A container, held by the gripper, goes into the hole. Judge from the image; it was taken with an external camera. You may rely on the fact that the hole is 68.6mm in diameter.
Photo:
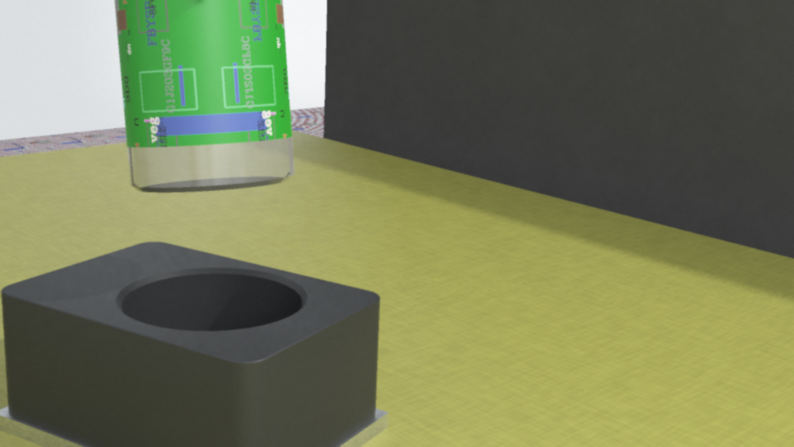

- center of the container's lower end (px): (213,184)
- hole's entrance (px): (213,296)
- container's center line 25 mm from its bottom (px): (208,117)
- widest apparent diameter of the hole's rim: 180 px
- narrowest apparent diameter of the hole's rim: 60 px
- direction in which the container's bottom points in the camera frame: [0.05, 0.99, 0.13]
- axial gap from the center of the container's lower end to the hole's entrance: 44.3 mm
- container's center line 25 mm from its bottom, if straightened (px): (213,118)
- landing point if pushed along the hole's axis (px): (214,295)
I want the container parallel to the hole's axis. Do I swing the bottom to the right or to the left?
left
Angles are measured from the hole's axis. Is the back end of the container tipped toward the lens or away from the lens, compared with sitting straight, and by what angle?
Away from the lens, 9°
